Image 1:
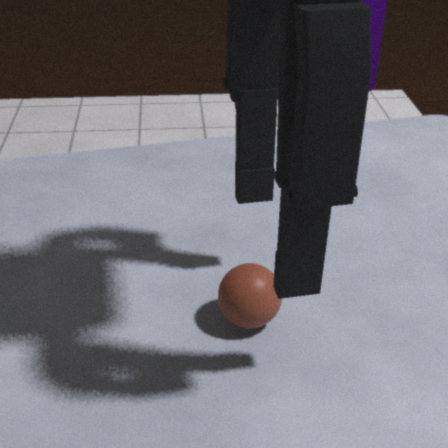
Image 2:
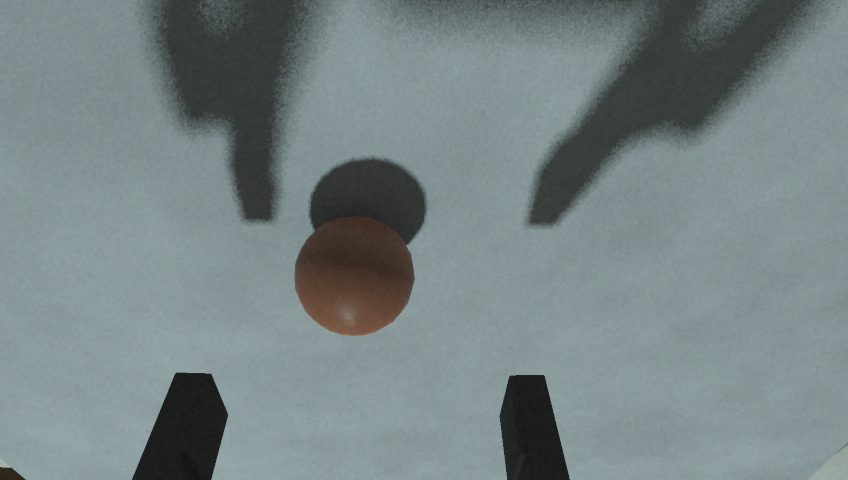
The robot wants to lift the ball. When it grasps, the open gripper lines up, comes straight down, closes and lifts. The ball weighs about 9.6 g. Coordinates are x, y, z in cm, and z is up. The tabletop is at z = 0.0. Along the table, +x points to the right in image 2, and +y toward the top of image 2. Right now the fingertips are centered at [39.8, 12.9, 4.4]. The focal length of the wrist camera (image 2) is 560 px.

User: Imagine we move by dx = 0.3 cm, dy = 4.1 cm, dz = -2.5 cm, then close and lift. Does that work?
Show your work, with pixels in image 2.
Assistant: Open fingertips: [215, 196] and [522, 201]
Their height above the table: 2.0 cm
Way in: clear.
Between the pads: nothing. They close 0.6 cm to the side of it.
Answer: No
